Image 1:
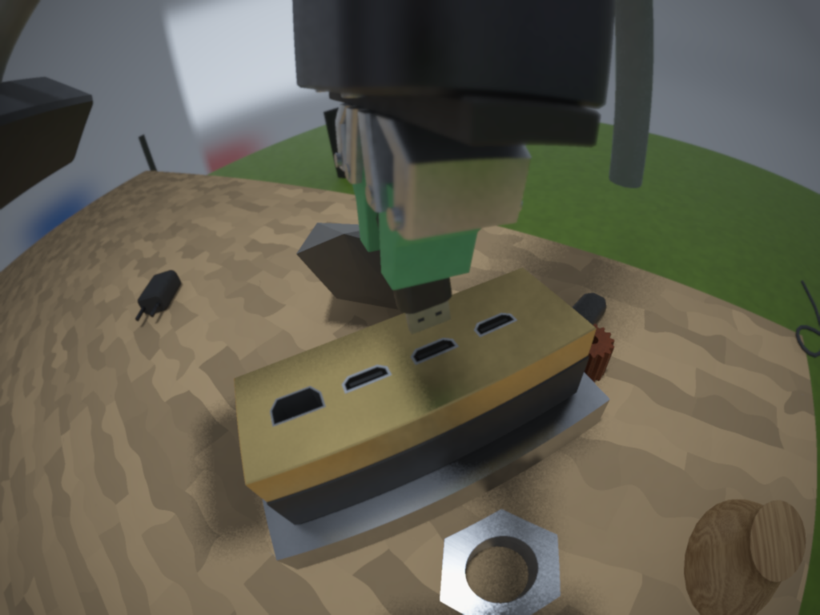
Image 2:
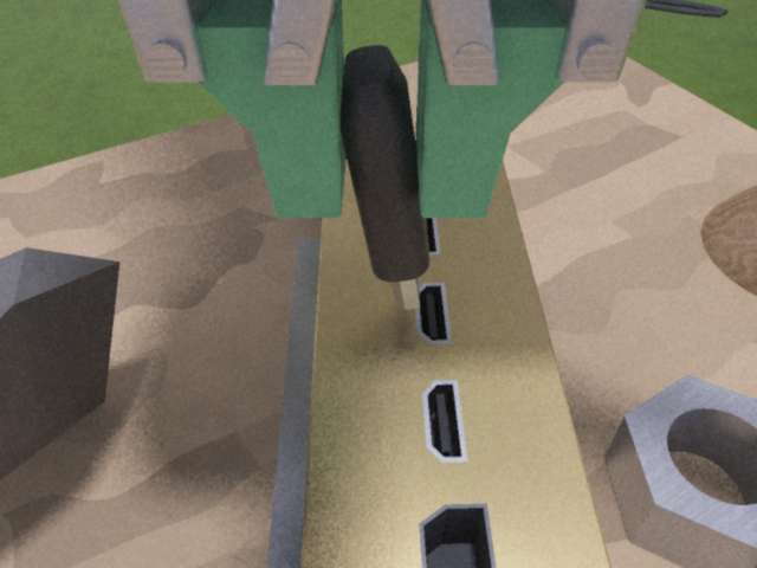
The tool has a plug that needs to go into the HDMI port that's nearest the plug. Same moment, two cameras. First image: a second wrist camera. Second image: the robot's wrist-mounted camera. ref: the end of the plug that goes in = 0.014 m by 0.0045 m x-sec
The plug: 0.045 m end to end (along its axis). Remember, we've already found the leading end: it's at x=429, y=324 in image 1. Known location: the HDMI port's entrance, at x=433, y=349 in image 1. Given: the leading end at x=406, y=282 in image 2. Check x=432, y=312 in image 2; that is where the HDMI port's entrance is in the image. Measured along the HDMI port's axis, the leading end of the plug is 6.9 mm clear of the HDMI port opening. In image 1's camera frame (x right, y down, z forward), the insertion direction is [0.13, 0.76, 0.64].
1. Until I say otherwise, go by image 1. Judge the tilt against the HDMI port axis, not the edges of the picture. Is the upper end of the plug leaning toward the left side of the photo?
Yes
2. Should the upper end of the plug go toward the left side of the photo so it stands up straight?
No
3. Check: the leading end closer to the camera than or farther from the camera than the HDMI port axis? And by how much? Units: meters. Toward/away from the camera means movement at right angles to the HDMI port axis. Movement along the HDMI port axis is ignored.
farther, 0.005 m
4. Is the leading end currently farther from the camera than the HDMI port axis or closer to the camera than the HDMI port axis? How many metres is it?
farther, 0.005 m
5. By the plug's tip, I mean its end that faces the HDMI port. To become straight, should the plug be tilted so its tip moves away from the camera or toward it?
It should be tilted so its tip moves away from the camera.
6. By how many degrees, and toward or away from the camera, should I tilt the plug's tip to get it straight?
8 degrees, away from the camera.
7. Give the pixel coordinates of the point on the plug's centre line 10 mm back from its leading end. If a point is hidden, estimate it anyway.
x=424, y=298
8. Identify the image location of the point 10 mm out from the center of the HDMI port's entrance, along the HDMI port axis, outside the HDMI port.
x=430, y=327
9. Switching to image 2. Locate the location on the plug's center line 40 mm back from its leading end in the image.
x=372, y=93
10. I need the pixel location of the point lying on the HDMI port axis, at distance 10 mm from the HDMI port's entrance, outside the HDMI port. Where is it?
x=434, y=276
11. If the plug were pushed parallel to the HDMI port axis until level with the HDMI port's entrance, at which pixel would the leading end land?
x=406, y=306
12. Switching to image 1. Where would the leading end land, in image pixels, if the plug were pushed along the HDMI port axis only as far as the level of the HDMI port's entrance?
x=430, y=338
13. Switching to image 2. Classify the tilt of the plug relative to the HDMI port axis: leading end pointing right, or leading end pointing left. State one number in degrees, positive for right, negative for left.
8
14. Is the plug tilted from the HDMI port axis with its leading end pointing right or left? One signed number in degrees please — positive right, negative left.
8
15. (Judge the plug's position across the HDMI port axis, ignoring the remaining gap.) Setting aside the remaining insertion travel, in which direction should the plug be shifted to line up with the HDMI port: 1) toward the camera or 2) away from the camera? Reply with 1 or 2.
1
